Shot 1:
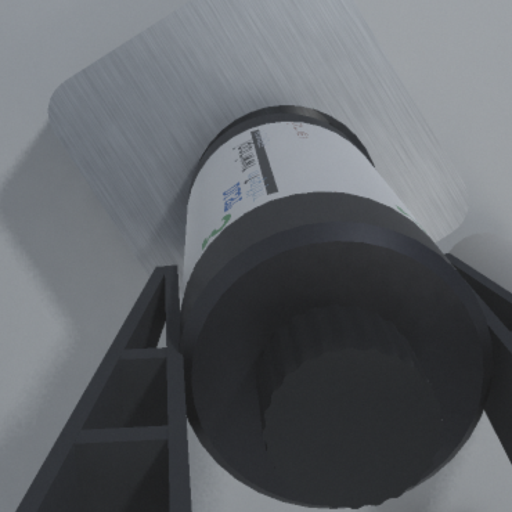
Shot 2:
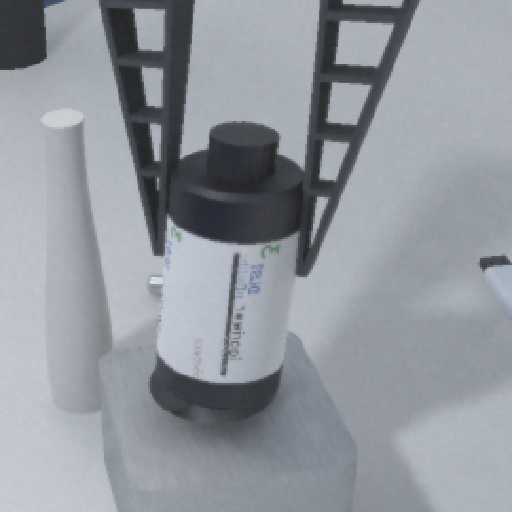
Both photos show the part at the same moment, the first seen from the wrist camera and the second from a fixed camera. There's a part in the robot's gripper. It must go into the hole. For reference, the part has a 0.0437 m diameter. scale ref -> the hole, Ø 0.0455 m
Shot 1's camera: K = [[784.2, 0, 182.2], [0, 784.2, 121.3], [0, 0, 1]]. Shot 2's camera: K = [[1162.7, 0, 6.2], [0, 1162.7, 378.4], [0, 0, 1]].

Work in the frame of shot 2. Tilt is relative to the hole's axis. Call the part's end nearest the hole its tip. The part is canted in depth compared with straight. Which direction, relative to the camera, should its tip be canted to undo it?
Away from the camera
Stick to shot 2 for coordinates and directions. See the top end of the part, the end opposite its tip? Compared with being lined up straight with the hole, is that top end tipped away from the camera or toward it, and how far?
Away from the camera, 5 degrees.
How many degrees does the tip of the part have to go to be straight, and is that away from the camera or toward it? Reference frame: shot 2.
5°, away from the camera
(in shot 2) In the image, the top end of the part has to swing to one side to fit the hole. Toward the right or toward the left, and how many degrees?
Toward the left, 5°
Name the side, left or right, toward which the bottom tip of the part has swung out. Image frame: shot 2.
left
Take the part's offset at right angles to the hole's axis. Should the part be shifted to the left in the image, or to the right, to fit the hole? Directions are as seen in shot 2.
It should be shifted to the left.
